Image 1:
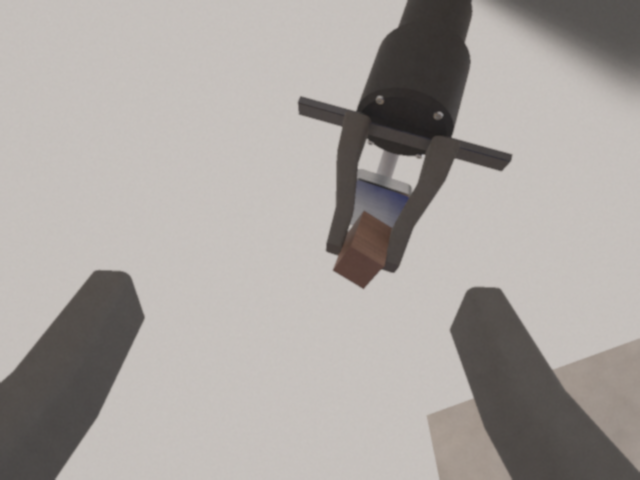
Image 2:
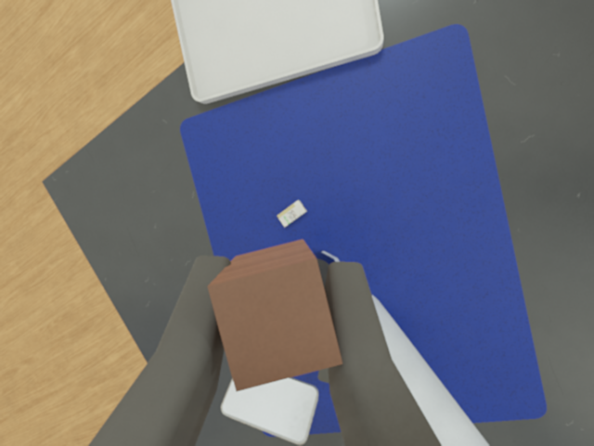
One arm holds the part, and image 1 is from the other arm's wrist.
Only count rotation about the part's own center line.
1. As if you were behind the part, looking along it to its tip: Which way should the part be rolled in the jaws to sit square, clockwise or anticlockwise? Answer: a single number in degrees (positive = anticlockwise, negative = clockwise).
-17
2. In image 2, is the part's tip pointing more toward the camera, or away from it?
Away
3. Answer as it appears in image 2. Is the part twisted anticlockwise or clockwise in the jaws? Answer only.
Anticlockwise
